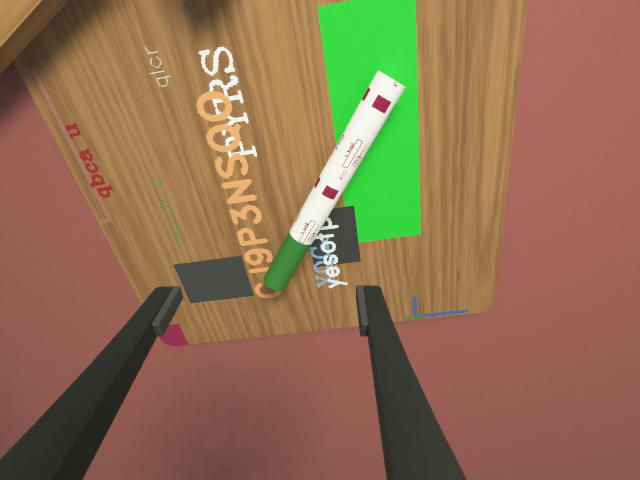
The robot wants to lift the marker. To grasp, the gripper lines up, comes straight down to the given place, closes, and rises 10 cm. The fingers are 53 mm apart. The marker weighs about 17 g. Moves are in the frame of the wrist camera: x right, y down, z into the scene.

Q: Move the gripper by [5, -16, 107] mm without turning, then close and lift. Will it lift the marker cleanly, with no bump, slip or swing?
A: No

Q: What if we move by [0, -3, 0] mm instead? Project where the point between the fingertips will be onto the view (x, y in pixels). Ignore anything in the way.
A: [268, 279]
